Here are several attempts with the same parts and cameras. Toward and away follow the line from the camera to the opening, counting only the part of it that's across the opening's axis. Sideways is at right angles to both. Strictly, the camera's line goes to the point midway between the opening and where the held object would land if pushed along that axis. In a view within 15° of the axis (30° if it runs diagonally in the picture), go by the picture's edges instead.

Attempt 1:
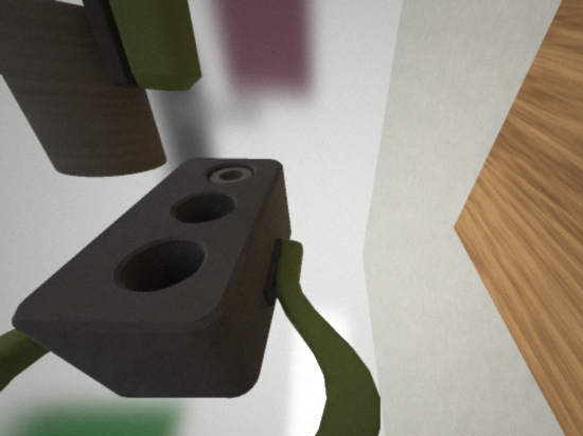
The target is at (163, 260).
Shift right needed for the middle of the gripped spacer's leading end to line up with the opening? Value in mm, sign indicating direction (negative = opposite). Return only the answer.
-2

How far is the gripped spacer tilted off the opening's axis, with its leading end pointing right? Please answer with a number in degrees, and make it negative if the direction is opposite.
-7.2

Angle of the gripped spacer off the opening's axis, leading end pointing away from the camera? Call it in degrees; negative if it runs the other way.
-2.1

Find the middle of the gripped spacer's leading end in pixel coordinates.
(115, 162)

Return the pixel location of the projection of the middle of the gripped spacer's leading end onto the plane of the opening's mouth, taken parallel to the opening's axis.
(170, 256)

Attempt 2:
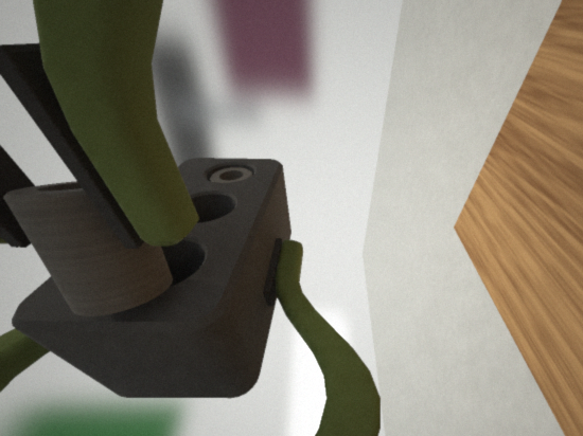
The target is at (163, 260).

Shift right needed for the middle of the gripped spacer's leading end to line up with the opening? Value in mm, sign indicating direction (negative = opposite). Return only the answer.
9

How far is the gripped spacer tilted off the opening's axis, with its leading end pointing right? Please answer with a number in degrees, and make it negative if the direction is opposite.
-10.4

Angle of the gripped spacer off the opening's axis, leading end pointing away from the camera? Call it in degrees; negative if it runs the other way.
-13.1

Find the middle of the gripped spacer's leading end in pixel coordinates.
(126, 290)

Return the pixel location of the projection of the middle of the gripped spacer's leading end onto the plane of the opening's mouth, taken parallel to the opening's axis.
(132, 298)
